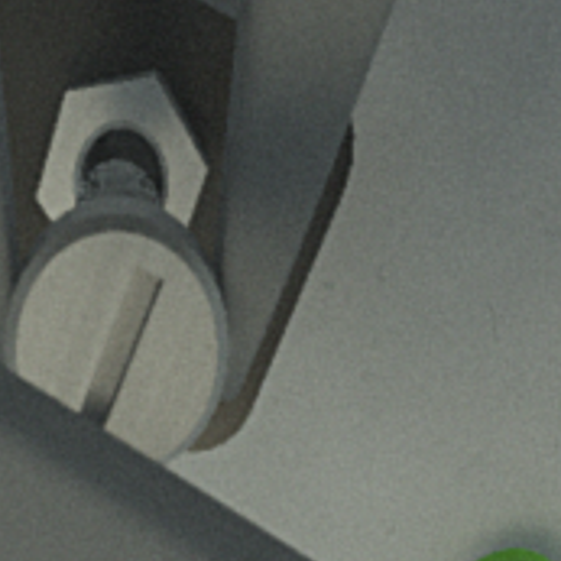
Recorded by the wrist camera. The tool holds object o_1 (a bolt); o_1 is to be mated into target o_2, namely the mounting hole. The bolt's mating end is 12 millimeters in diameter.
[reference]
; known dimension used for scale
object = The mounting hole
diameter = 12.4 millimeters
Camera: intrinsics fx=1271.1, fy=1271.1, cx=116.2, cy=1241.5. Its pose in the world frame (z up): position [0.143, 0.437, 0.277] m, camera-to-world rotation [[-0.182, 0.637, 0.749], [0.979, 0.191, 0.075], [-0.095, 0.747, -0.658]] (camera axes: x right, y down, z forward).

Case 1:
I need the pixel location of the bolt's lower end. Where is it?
(116, 214)
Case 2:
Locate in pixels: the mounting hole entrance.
(121, 183)
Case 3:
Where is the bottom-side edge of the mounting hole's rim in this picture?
(120, 236)
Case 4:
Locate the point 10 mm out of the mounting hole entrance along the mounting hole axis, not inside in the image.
(114, 197)
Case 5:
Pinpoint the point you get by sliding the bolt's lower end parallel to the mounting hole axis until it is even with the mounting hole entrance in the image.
(128, 186)
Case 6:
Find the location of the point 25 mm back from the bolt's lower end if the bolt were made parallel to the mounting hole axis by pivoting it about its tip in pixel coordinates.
(97, 257)
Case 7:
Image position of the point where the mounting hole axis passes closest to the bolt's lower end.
(108, 211)
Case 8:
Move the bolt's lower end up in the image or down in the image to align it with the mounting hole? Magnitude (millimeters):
0.3 mm up
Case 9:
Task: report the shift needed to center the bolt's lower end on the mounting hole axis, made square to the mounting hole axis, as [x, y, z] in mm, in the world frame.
[-0.1, -1.2, 0.0]
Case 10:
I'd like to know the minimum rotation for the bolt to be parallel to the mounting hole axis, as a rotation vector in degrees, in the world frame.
[5, 1, 0]
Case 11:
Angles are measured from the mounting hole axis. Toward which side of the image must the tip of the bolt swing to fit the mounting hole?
Right
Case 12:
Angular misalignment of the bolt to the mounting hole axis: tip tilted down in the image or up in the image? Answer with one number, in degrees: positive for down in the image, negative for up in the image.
0.2
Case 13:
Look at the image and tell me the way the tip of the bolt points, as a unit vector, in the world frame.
[0.02, -0.09, -1.00]
